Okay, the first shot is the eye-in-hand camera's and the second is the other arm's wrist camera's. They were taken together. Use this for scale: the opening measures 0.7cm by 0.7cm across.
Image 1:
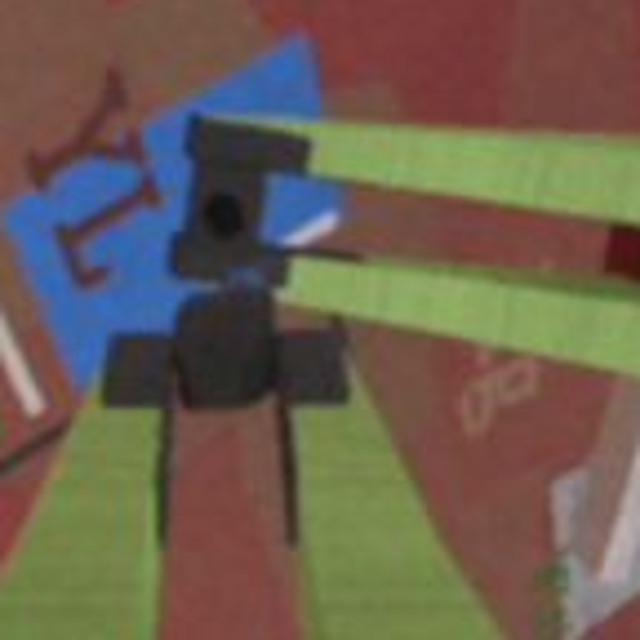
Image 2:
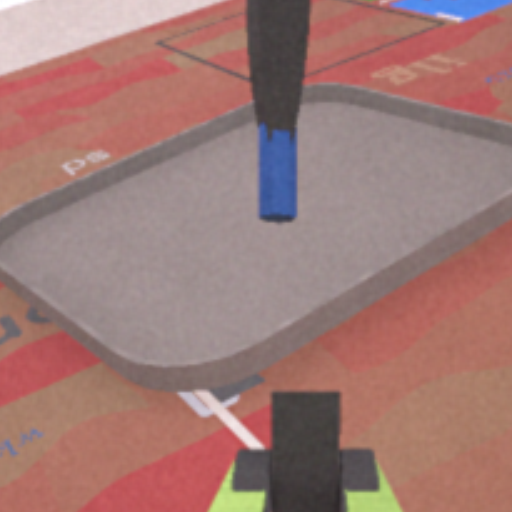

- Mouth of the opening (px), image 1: [223, 217]
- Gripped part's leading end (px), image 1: [242, 287]
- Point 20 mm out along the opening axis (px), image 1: [220, 238]
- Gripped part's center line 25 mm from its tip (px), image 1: [231, 326]
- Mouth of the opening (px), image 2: [305, 391]
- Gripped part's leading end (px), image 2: [277, 218]
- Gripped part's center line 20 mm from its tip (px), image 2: [277, 86]
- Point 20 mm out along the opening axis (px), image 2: [306, 274]
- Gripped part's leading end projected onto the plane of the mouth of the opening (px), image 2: [278, 391]
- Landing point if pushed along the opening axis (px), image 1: [243, 252]

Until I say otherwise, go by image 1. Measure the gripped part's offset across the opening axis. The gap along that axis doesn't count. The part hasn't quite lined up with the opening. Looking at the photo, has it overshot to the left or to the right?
It has overshot to the right.

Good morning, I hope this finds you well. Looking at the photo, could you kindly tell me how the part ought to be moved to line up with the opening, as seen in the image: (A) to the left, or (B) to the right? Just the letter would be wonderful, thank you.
A

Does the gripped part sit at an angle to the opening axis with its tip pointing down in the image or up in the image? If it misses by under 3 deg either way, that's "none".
none

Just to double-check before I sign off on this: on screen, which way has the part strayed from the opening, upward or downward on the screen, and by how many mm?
Downward, 5 mm

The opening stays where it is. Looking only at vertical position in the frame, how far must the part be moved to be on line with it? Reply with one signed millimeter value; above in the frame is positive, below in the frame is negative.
+5 mm

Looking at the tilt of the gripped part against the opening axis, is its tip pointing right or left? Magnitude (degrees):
3 deg right

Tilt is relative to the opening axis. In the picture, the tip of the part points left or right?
right
